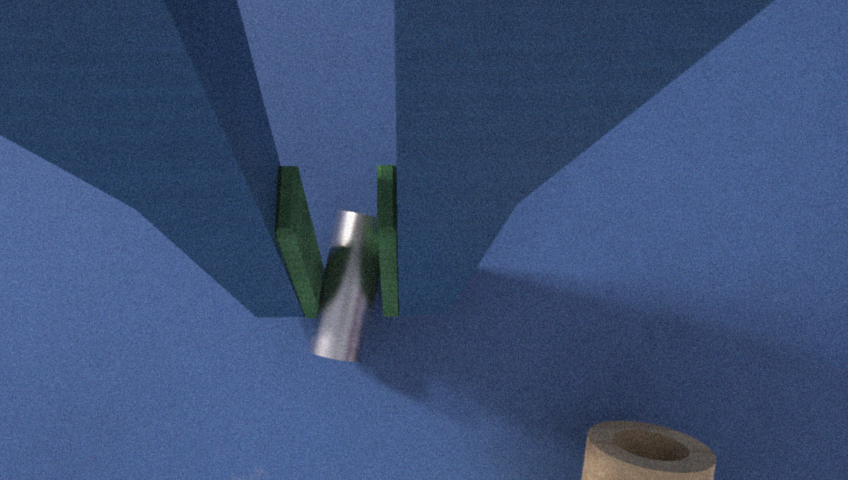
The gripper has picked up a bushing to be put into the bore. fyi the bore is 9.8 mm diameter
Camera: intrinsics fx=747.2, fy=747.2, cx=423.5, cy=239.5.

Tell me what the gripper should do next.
Tilt the bushing's back end 4.8° left and 10.2° towards the camera, pivoting on its leading end. Shift the bushing 43.4 mm right and 1.2 mm towards the camera. Then guide it straight in.
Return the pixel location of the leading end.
(335, 355)
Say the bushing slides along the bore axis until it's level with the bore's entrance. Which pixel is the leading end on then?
(332, 397)
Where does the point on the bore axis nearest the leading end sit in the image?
(656, 400)
